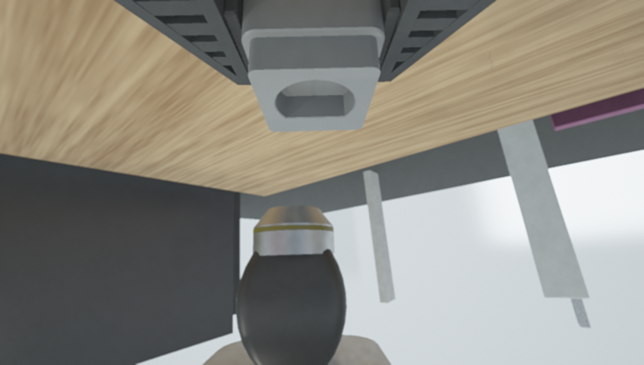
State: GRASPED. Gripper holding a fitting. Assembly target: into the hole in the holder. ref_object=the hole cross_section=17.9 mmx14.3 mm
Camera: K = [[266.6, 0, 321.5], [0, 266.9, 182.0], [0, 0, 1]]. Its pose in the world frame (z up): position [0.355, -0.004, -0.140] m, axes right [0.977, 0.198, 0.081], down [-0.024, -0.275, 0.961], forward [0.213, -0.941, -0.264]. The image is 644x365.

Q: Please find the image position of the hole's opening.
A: [315, 105]

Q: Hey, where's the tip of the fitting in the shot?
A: [293, 210]

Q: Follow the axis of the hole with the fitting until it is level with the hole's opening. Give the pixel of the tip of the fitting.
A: [293, 114]

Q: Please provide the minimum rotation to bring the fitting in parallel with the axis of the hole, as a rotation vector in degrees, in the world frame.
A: [0, 0, 0]

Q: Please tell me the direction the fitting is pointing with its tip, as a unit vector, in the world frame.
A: [0.05, 0.01, -1.00]

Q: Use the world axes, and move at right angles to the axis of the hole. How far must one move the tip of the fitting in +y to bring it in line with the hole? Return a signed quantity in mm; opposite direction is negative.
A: 4

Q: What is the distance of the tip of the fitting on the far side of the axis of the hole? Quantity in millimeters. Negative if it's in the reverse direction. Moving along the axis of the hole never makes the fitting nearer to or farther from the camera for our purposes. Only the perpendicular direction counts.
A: 4

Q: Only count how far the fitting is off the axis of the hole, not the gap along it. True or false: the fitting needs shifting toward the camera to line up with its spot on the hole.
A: True

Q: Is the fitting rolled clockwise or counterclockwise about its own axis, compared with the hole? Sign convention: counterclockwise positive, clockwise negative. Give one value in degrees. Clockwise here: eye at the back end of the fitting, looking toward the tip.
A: 0

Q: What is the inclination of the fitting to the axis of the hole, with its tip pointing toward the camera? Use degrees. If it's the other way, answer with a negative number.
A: 0
